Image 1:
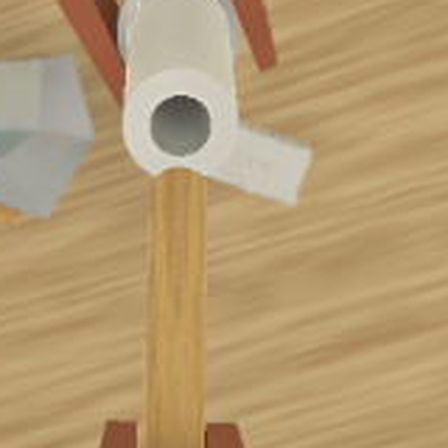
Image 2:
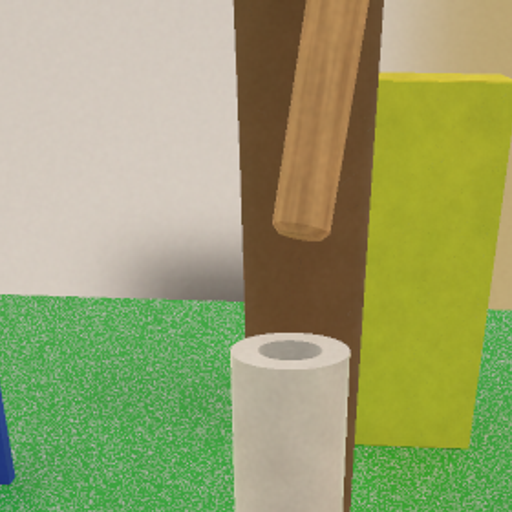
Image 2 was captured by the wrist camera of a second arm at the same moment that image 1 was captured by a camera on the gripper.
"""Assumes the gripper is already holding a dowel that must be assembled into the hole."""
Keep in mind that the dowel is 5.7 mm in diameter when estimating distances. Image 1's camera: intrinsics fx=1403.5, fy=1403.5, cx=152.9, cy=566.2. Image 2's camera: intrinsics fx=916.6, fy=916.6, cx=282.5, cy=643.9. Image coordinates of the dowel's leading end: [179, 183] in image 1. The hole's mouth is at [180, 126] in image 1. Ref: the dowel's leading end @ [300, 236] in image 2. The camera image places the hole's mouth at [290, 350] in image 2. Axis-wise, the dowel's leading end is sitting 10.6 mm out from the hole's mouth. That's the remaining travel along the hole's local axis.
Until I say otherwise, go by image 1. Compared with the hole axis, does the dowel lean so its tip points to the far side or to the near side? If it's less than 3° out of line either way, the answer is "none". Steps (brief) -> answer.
If it were straight, the dowel would be seen about 23° from end-on
It's seen about 44° from end-on
Its rear end leans 44 - 23 = 21° to the far side, so its tip points to the near side
Final answer: Near side
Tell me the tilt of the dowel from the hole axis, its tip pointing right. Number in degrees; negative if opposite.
2
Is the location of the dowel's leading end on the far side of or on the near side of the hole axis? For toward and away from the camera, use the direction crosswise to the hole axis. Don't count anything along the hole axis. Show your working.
Image 1: tip at [179, 183], hole at [180, 126]
Image 2: tip at [300, 236], hole at [290, 350]
Let g be the gap along the axis, d the offset away from image 1's camera, and s the offset to the right in image 1
s ≈ -0.2 mm
In image 1 it looks 5.5 mm out along the axis: 0.35 g + 0.94 d = 5.5
In image 2 it looks 10.6 mm out along the axis: 0.96 g + 0.28 d + 0.1 s = 10.6
Solving: g = 10.5 mm, d = 1.9 mm
Final answer: Far side
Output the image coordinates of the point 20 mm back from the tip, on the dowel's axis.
[175, 336]
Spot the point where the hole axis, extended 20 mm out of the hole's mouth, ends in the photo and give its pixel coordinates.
[182, 203]
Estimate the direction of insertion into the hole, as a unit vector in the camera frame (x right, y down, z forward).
[0.01, -0.61, 0.79]
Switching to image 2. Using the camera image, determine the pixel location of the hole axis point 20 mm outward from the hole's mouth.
[292, 127]
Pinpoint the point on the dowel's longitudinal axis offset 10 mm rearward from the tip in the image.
[318, 123]
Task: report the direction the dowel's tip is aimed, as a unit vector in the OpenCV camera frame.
[-0.17, 0.95, 0.27]
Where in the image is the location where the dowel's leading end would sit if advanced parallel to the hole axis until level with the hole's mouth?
[298, 345]
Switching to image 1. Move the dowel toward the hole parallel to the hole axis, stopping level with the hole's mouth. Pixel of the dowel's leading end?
[179, 144]
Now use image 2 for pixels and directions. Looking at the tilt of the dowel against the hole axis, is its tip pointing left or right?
Left
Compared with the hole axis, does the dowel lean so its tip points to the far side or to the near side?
Near side
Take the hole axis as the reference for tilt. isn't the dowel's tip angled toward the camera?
yes
